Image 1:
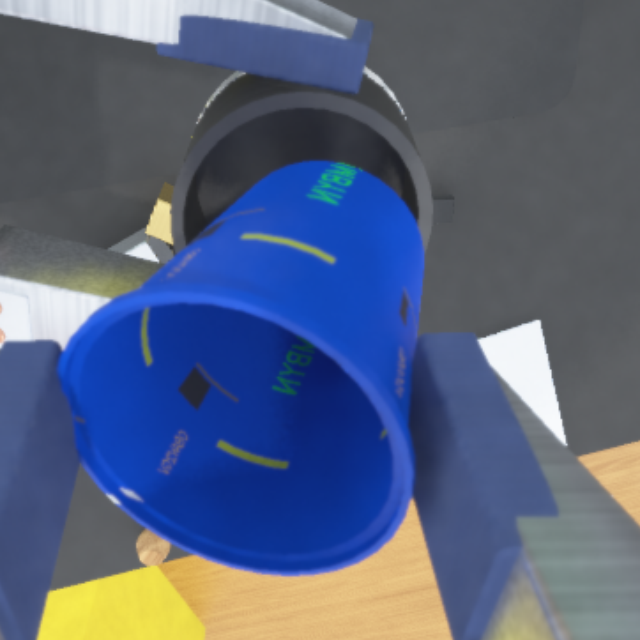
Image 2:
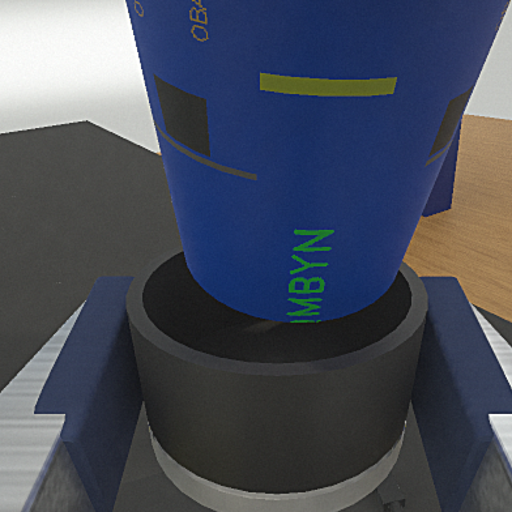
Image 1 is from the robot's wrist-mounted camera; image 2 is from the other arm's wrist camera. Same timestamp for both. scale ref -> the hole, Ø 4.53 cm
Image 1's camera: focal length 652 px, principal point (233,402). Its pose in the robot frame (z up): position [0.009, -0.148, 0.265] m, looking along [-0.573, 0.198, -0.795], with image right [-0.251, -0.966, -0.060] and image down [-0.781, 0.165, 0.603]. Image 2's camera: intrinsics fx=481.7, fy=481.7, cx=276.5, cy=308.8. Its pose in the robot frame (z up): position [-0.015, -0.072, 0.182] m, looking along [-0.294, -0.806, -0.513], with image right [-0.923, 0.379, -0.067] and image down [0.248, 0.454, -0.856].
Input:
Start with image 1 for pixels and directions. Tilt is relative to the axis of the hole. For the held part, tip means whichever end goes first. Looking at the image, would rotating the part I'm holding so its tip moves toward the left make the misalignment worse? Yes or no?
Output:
No

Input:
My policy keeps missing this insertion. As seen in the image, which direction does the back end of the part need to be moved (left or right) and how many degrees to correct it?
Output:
Right, 15.3 degrees

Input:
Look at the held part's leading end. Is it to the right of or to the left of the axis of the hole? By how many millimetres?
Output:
4.4 mm right

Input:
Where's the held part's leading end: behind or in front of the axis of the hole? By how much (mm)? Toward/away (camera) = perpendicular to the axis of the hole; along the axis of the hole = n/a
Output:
3.8 mm behind

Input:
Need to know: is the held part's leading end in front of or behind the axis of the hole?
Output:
Behind
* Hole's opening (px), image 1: (298,230)
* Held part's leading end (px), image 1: (322,259)
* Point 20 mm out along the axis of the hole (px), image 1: (298,283)
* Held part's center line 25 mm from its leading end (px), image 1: (285,330)
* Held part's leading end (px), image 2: (292,243)
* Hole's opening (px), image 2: (277,282)
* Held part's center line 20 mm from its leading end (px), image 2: (301,135)
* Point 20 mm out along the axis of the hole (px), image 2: (277,165)
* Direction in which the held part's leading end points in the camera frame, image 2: [-0.04, 0.69, 0.73]
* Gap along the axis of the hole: 5.1 mm
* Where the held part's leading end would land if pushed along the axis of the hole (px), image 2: (291,269)
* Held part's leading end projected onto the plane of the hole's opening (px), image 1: (321,246)
